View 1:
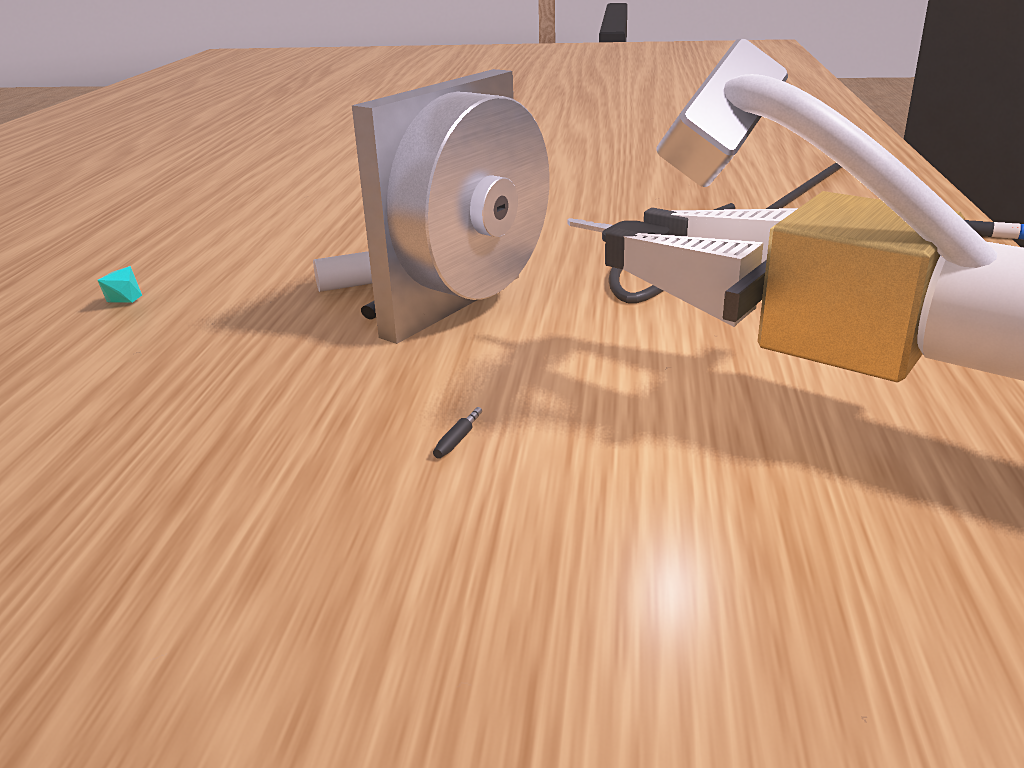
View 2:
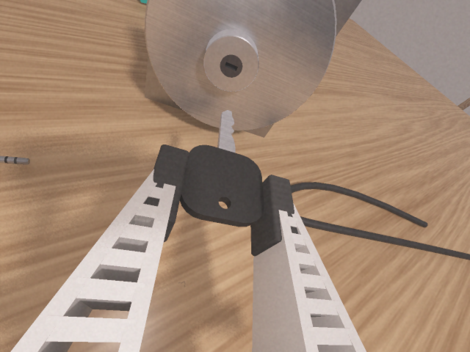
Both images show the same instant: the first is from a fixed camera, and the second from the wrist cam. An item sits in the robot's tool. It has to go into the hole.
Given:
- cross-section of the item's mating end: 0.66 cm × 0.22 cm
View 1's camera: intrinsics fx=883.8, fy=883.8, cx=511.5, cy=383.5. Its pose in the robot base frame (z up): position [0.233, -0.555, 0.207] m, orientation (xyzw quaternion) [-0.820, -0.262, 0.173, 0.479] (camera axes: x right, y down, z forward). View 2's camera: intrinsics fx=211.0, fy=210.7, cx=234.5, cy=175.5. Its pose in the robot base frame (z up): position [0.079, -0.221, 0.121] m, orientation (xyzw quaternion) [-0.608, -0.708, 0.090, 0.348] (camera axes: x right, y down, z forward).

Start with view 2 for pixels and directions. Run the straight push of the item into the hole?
Yes. It's lined up and straight, so slide it straight in.
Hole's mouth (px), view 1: (501, 207)
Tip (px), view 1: (568, 220)
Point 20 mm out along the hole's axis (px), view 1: (532, 213)
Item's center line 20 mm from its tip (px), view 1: (603, 227)
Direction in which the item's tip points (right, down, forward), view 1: [-0.80, -0.26, 0.54]
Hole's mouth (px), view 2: (231, 66)
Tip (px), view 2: (228, 112)
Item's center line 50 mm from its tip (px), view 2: (222, 217)
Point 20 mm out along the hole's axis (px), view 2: (230, 85)
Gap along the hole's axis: 41.7 mm
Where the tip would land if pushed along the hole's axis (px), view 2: (231, 66)
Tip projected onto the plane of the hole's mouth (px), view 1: (501, 207)
